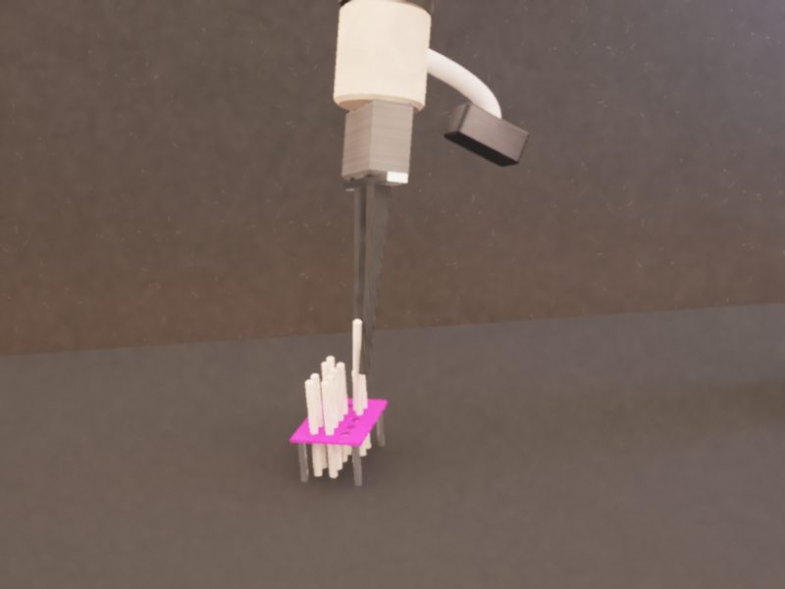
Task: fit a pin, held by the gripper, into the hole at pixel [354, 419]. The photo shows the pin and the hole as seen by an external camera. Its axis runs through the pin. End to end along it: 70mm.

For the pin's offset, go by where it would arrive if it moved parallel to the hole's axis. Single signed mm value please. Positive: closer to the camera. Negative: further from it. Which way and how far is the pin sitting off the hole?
5.1
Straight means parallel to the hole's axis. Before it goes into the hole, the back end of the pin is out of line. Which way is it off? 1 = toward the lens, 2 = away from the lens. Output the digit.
1
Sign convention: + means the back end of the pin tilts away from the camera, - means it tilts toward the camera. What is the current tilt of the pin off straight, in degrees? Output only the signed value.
-11
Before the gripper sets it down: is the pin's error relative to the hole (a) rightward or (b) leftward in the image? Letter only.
a
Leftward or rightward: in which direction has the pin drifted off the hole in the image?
Rightward
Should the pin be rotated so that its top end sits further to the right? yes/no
no
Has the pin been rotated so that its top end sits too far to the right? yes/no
yes
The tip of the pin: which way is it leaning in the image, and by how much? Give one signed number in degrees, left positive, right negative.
4°
